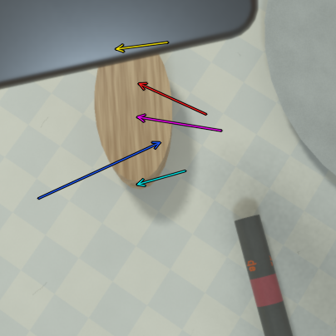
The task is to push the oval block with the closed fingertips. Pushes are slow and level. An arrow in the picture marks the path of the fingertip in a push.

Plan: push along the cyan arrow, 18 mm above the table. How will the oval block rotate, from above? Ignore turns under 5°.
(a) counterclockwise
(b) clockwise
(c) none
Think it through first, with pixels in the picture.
The push goes from [185, 170] to [137, 184].
In the picture, it goes mostly left.
The center of mass is at [134, 111].
The push's line passes below the center of mass.
Pushing left, below the center of mass, turns it clockwise.
Answer: b
